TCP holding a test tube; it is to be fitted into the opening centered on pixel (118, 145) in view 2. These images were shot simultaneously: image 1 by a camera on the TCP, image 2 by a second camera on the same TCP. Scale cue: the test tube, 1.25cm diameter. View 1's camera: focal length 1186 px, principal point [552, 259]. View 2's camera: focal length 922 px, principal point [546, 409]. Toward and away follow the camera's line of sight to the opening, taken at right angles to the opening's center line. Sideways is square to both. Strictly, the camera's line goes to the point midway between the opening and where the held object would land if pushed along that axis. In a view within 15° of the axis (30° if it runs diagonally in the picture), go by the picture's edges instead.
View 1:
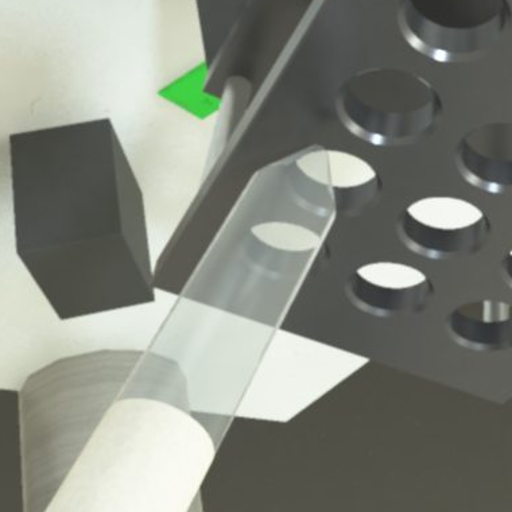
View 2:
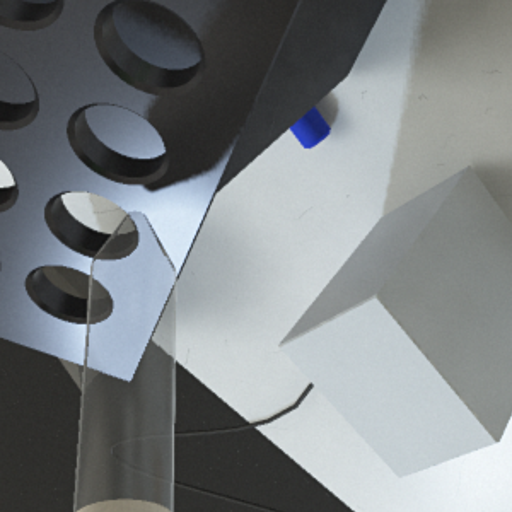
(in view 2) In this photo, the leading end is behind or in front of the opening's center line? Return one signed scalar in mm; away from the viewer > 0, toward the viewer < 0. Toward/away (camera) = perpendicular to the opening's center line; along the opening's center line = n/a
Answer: 9
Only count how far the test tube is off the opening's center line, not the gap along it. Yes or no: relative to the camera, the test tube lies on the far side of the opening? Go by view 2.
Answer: Yes
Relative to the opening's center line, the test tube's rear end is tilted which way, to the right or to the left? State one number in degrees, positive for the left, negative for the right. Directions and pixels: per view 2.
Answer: -14
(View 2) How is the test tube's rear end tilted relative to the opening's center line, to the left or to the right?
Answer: Right
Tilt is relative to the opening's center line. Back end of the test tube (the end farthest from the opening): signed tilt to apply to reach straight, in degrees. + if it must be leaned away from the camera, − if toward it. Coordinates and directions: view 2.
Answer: -2°
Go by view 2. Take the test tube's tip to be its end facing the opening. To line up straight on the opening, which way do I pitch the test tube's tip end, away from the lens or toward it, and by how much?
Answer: Away from the lens, 2°
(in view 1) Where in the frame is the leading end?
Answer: [318, 153]
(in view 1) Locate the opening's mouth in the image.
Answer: [333, 185]
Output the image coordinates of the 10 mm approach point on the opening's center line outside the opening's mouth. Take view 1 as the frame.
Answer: [325, 234]
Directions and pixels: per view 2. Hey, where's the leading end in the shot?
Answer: [136, 217]
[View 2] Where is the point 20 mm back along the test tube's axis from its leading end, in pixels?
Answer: [132, 315]
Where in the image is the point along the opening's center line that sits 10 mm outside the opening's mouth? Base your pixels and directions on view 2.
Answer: [99, 185]
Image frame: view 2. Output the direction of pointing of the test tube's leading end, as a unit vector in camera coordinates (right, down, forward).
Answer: [-0.18, -0.86, 0.48]
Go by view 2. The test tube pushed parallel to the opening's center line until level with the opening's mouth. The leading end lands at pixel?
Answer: [143, 202]
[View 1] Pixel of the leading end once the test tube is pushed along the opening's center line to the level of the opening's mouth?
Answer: [321, 134]
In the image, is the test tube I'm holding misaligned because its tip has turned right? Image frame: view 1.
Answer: Yes
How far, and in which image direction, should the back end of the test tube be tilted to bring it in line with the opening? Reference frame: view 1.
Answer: 13° to the right
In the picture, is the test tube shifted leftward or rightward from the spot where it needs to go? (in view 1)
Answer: It's shifted leftward.
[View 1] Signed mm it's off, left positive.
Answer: 3 mm
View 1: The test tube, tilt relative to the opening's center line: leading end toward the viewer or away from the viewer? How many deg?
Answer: Away, 7°
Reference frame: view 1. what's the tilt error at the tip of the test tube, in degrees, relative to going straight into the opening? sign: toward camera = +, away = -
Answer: -7°
